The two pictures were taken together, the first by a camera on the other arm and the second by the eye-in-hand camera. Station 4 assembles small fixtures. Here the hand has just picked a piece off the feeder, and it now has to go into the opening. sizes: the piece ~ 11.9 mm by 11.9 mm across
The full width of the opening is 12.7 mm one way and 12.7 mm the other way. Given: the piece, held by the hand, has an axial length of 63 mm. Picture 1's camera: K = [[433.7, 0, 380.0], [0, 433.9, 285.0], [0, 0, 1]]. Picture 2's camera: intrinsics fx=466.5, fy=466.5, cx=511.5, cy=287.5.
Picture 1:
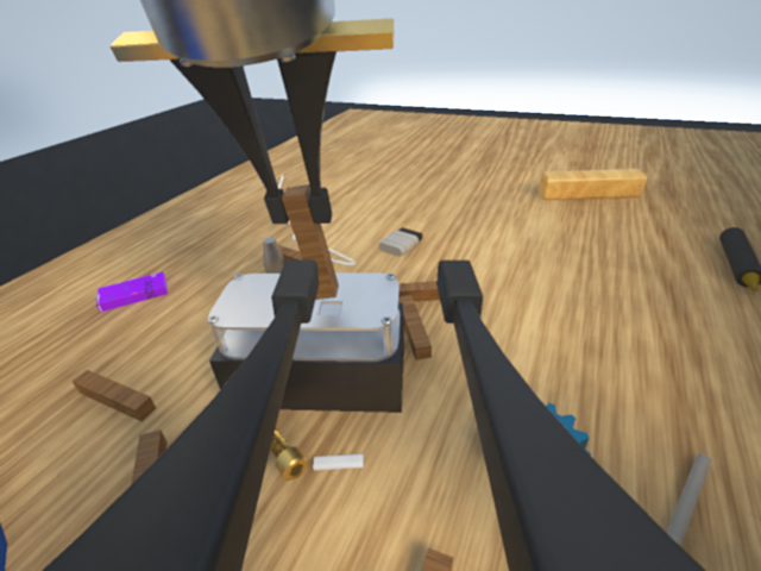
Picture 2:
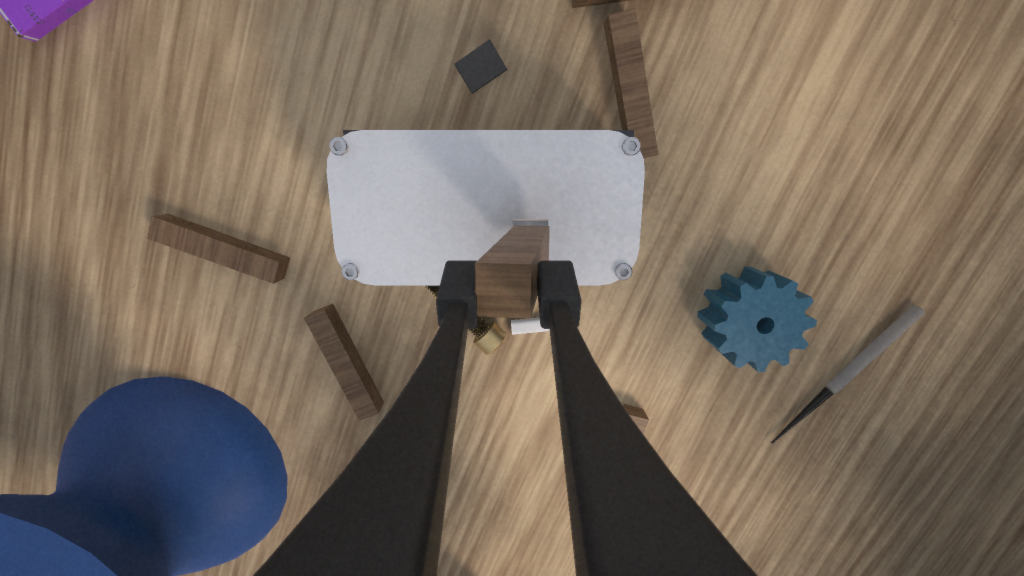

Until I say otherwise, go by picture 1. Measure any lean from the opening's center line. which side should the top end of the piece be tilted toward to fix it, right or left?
right
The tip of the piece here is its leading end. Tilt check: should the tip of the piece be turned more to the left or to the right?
left
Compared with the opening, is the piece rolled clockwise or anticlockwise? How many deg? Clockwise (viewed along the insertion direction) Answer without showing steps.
0°
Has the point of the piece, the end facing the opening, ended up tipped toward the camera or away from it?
Toward the camera
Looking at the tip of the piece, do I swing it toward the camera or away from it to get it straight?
Away
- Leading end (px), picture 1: (327, 292)
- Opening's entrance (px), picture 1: (330, 308)
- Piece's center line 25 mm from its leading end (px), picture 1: (316, 255)
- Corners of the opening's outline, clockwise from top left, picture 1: (321, 301), (342, 301), (339, 314), (317, 314)
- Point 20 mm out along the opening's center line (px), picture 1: (326, 280)
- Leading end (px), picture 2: (531, 242)
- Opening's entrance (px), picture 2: (530, 237)
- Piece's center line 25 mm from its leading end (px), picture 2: (523, 256)
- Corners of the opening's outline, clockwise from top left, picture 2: (513, 220), (548, 220), (547, 255), (513, 255)
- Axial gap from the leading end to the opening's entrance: 11.3 mm
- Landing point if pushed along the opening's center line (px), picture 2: (530, 237)
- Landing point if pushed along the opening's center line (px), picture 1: (330, 308)
